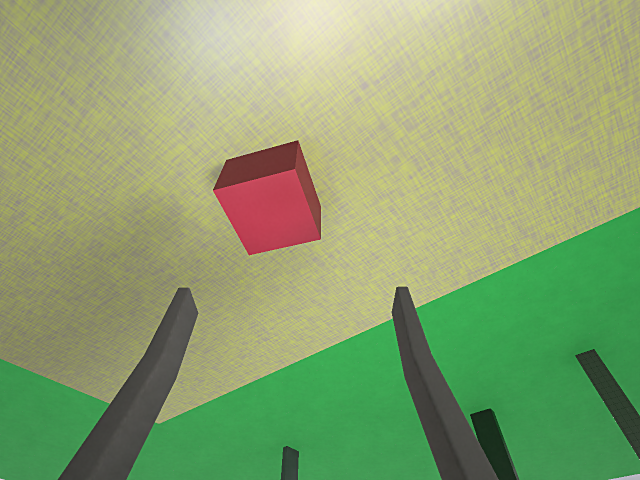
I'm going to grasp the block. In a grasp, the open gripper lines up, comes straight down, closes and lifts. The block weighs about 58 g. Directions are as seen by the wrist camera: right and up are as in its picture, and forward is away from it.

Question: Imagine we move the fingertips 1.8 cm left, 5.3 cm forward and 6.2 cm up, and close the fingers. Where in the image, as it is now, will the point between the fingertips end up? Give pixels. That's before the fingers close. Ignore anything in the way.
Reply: (265, 161)

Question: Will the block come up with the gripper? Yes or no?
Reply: No
